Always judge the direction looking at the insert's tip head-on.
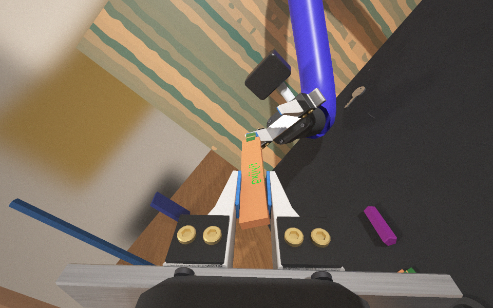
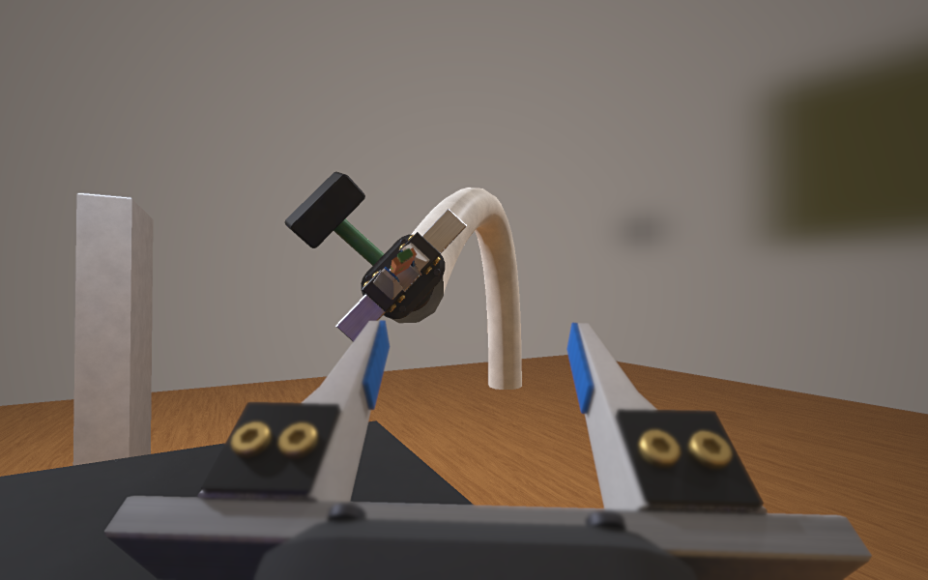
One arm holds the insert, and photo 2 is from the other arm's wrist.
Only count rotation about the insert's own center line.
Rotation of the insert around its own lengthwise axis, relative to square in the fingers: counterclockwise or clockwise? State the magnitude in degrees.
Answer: clockwise, 16°
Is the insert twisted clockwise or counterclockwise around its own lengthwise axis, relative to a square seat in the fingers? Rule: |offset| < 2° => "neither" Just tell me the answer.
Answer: clockwise
